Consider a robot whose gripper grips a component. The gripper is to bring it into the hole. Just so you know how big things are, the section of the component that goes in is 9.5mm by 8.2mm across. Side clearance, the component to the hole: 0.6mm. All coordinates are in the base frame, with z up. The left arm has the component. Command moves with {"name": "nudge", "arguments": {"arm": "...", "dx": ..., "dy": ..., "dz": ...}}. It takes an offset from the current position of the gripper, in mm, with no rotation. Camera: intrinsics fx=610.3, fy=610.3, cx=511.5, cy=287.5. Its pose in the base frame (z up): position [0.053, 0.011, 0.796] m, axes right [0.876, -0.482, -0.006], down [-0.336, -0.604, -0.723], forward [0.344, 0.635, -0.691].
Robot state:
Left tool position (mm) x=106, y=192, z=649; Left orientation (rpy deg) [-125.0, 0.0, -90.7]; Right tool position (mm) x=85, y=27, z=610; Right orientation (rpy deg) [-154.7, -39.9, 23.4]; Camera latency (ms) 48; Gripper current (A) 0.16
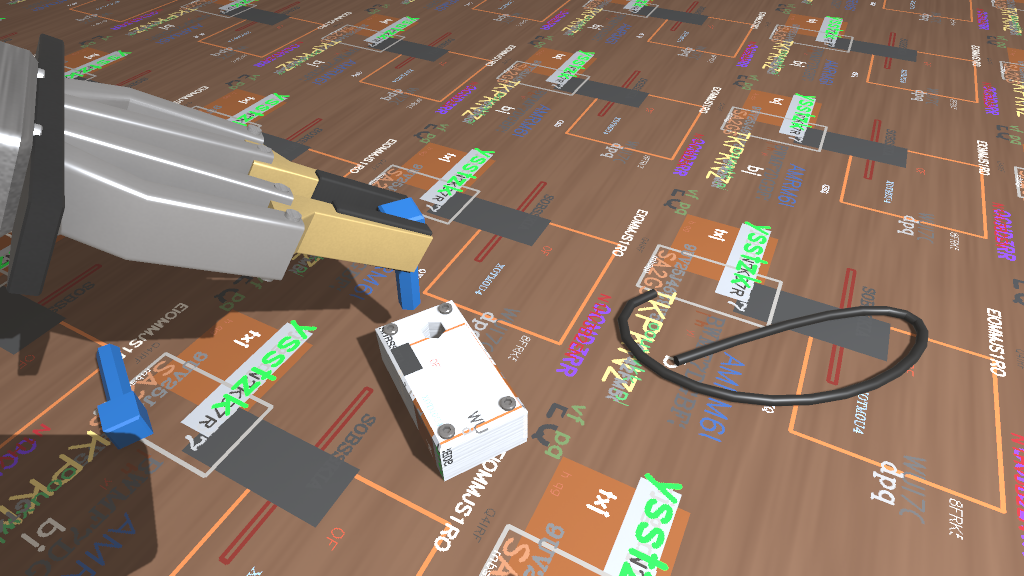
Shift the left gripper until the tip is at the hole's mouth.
{"name": "nudge", "arguments": {"arm": "left", "dx": 4, "dy": -14, "dz": -6}}

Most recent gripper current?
0.16 A

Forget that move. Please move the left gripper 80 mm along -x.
{"name": "nudge", "arguments": {"arm": "left", "dx": -80, "dy": 0, "dz": 0}}
